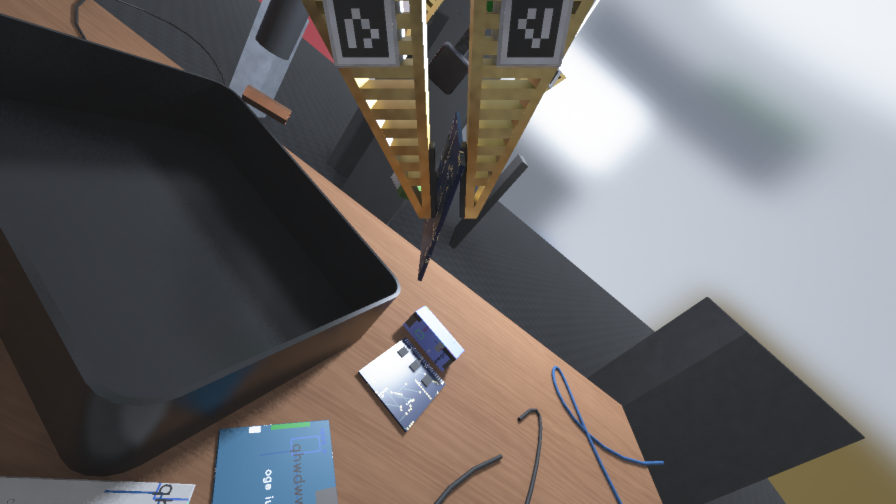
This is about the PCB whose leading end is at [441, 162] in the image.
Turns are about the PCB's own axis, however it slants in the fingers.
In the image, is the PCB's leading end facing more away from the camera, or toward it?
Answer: Away
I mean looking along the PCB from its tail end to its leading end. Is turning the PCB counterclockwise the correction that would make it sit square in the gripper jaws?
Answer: Yes
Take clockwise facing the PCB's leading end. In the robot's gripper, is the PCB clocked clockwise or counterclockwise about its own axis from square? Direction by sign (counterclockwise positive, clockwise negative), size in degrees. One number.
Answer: +18
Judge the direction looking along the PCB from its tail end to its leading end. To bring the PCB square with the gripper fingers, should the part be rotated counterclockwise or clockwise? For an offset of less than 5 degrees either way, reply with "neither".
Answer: Counterclockwise
